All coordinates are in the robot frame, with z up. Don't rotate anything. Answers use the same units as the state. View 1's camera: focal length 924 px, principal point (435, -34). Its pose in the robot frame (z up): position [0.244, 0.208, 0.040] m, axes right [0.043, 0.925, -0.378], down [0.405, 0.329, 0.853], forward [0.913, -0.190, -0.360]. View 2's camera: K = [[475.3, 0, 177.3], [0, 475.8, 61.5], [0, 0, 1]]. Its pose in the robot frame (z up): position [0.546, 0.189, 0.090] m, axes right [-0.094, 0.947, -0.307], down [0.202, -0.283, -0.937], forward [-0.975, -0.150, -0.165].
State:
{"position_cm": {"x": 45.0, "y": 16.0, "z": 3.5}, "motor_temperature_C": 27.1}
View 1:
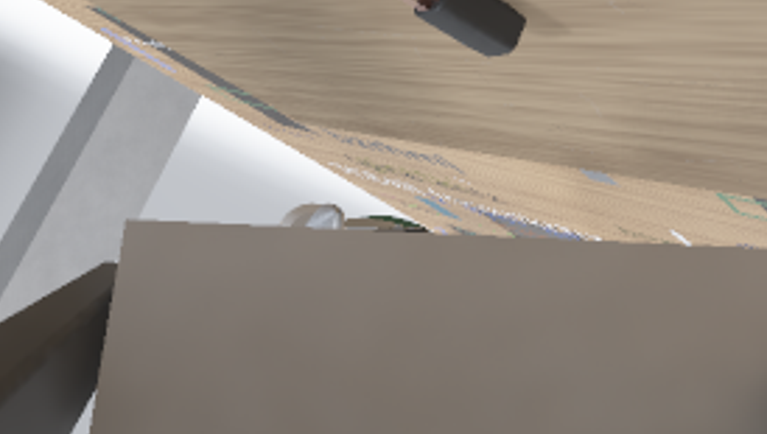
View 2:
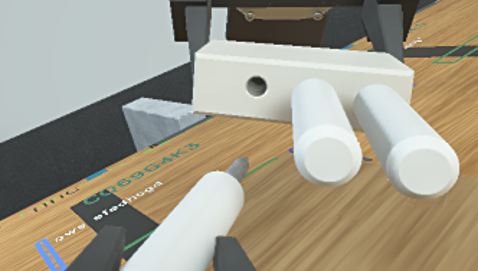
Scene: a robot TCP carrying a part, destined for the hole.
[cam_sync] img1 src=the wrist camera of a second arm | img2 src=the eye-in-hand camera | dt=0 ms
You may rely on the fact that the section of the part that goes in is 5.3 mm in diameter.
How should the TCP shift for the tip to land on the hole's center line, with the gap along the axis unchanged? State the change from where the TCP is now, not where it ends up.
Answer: {"x": -0.1, "y": 0.9, "z": 2.1}
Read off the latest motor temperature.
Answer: 27.1 C
